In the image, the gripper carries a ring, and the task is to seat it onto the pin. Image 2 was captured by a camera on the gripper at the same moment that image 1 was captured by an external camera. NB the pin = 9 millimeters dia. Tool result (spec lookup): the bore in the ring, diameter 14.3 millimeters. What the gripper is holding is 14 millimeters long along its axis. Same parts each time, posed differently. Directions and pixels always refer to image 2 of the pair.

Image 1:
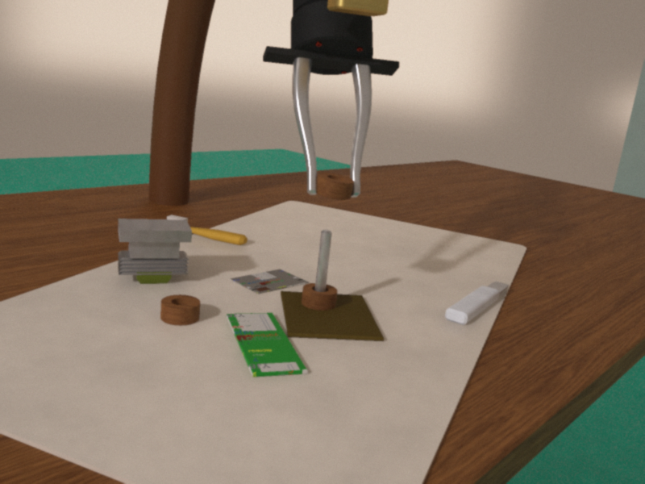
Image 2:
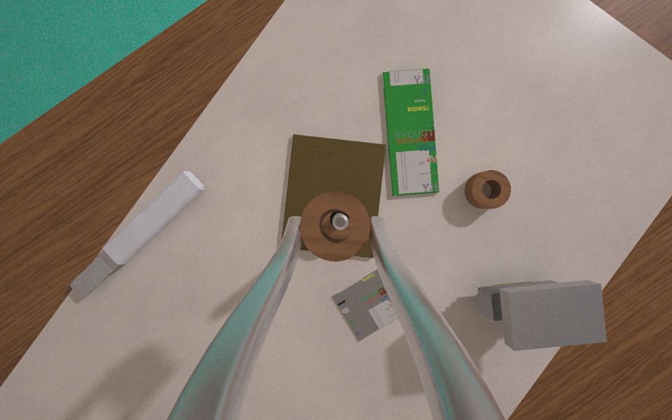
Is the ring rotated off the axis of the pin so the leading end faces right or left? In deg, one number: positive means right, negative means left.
4
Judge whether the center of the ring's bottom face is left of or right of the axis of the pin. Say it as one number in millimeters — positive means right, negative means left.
-2.1
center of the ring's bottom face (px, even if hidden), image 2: [336, 226]
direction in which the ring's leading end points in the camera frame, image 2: [0.07, 0.08, 0.99]

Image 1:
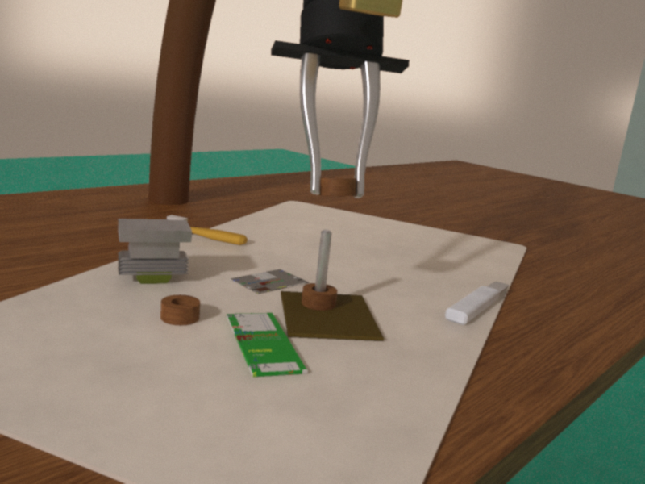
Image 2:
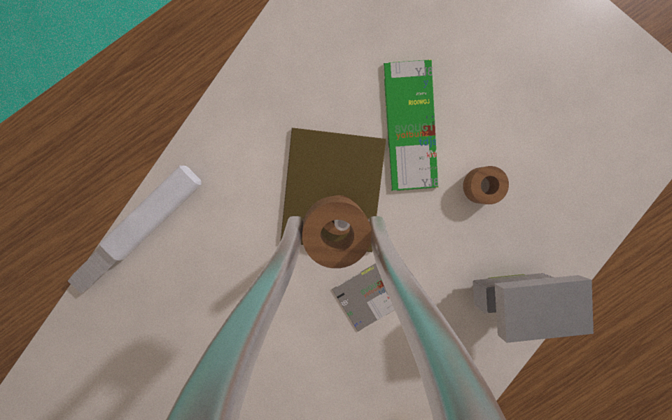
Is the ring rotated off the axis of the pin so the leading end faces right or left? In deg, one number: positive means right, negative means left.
-3
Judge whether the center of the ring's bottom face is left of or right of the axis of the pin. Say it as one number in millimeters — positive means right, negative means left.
-5.0
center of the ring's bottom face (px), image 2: [334, 226]
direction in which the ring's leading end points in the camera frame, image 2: [-0.08, -0.23, 0.97]
